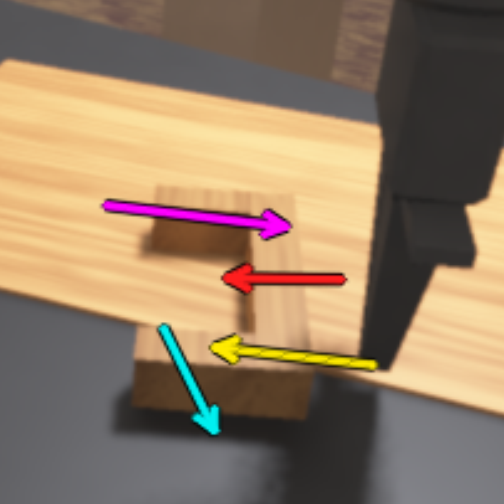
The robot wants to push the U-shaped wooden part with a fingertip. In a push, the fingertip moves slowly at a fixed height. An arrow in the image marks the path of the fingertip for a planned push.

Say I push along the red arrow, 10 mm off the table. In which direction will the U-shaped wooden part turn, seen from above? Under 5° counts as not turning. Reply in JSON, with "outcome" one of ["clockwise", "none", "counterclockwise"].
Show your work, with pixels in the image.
The push goes from (341, 279) to (228, 278).
In the image, it goes mostly left.
The center of mass is at (244, 290).
The push's line passes above the center of mass.
Pushing left, above the center of mass, turns it counterclockwise.
Answer: {"outcome": "counterclockwise"}
